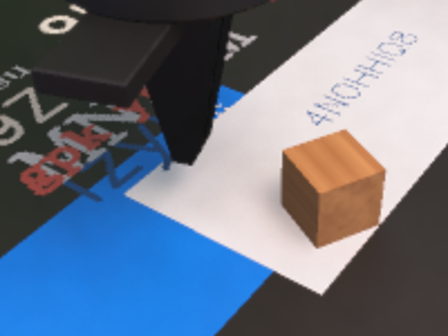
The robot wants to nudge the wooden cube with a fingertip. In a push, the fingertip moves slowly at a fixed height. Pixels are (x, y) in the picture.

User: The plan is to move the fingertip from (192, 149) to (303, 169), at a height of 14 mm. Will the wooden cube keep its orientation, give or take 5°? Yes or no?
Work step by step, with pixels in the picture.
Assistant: In the picture, it goes mostly right.
The center of mass is at (331, 188). Projected to the push's height, it's at (332, 175).
The push's line passes through the center of mass.
Pushing right, through the center of mass, slides it with almost no turn.
Answer: Yes
